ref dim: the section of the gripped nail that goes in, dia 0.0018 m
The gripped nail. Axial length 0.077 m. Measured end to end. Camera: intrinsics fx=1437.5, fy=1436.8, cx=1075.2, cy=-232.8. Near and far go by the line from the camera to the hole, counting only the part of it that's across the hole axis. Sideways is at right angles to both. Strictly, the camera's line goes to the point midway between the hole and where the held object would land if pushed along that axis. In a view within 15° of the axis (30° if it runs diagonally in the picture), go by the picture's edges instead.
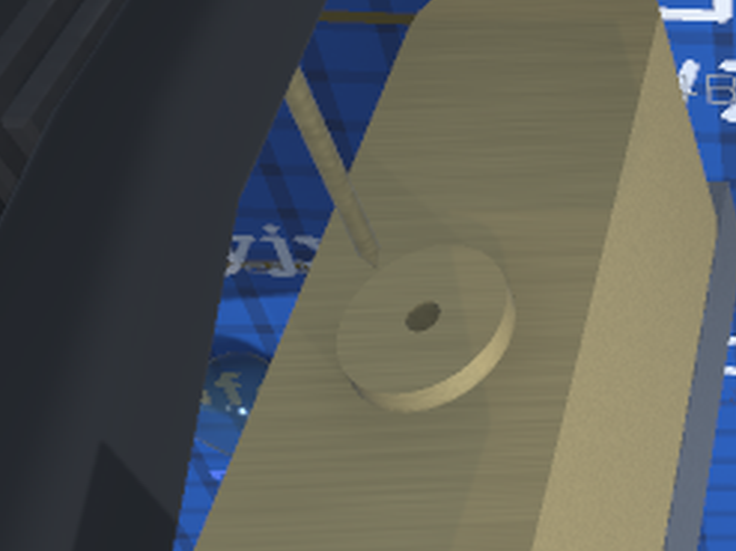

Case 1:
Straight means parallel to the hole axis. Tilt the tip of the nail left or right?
Right
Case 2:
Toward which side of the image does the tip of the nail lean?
Left
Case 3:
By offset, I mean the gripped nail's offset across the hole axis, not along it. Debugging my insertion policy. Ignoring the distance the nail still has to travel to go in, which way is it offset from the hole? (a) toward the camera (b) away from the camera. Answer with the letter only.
a
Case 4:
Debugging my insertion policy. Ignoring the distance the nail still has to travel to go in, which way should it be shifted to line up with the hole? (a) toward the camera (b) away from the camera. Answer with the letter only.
b
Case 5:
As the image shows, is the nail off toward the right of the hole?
No
